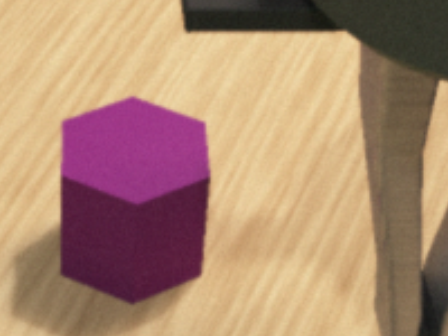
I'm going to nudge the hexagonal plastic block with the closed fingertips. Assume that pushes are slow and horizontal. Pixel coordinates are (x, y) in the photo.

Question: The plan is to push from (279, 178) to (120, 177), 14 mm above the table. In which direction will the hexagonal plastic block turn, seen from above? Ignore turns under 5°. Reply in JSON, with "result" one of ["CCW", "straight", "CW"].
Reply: {"result": "CCW"}
